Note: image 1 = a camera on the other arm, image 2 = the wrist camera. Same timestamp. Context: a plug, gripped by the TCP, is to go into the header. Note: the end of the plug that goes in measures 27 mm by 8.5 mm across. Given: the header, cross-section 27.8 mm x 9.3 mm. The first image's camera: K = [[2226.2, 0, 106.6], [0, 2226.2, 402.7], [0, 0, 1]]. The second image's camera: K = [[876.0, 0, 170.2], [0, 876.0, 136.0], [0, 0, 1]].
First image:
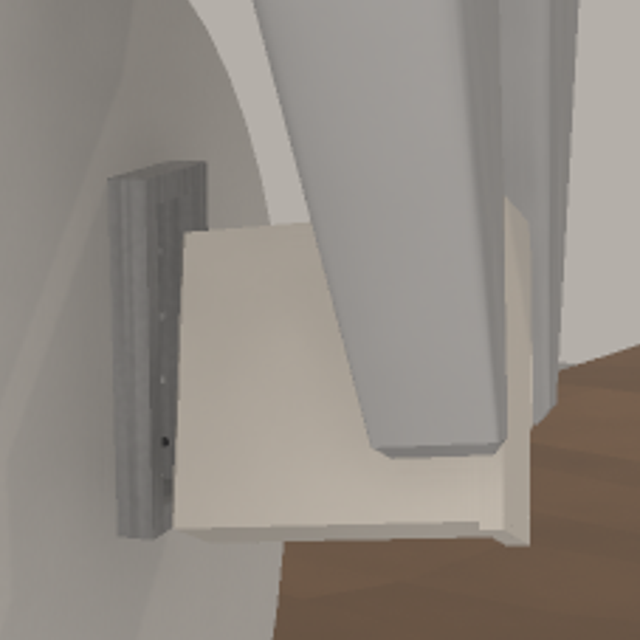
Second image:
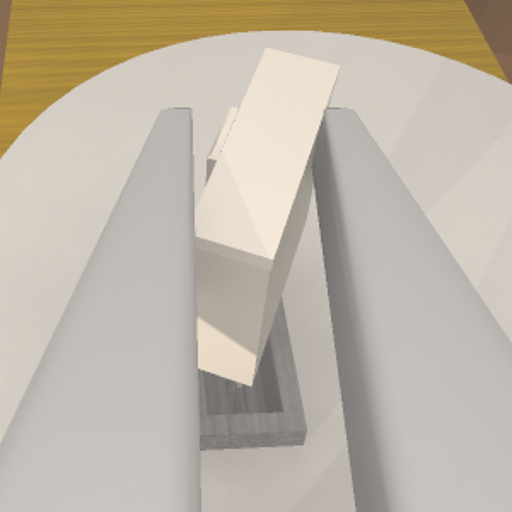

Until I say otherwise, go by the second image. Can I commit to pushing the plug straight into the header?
No. Swing the plug's rear end 6.5 degrees to the far side, pivoting on its leading end. Twist it 23.7 degrees counterclockwise, as seen from its rear end. Shift the plug 1.9 mm left and 3.6 mm to the near side. Then slide it straight in.

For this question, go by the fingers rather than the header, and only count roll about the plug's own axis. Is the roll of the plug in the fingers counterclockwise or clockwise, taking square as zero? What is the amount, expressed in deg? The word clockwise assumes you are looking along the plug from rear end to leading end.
clockwise, 20.3 degrees
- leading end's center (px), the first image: [194, 388]
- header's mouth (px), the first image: [180, 348]
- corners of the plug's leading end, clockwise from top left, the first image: [181, 232], [216, 257], [206, 543], [170, 528]
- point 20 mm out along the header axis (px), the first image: [389, 361]
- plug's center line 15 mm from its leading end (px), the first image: [352, 380]
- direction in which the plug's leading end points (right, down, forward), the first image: [-0.91, 0.05, 0.41]
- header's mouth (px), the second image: [232, 318]
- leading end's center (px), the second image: [250, 287]
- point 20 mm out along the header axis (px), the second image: [243, 216]
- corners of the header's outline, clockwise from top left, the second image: [189, 239], [253, 237], [283, 412], [207, 415]
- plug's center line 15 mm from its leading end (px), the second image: [258, 222]
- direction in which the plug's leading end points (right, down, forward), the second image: [0.00, 0.66, 0.75]
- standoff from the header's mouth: 2.4 mm
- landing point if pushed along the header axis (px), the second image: [248, 298]
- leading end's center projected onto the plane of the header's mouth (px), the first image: [169, 387]

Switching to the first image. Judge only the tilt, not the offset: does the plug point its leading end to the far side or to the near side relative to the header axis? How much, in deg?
near side, 0.1 degrees
